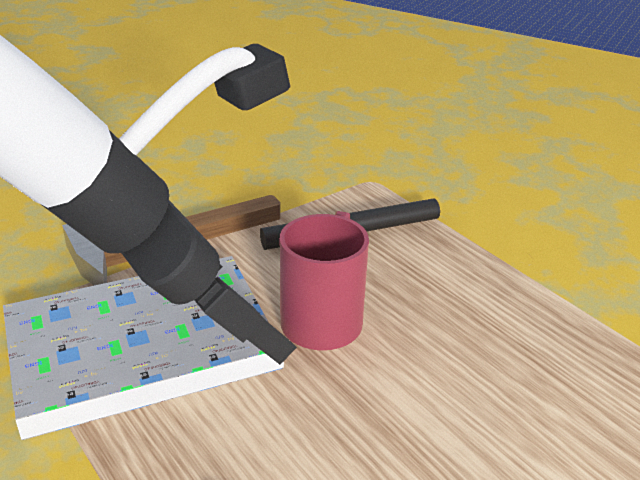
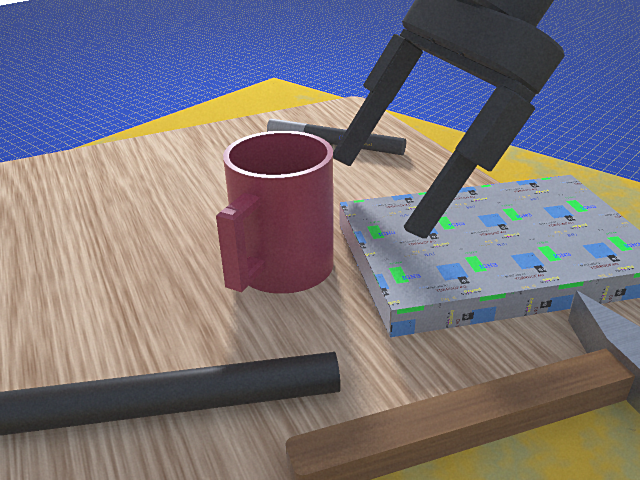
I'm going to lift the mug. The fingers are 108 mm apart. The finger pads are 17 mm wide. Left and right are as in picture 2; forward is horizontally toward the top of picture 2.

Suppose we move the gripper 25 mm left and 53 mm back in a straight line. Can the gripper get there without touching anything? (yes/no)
no
